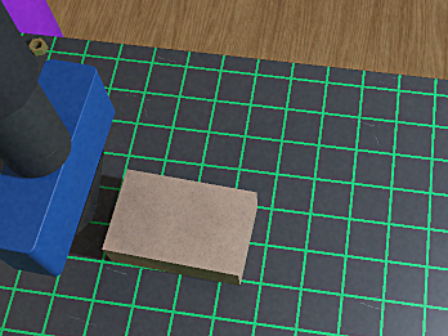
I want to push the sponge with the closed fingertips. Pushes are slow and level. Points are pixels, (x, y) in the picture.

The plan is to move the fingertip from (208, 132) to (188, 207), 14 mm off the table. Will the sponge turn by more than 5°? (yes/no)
no
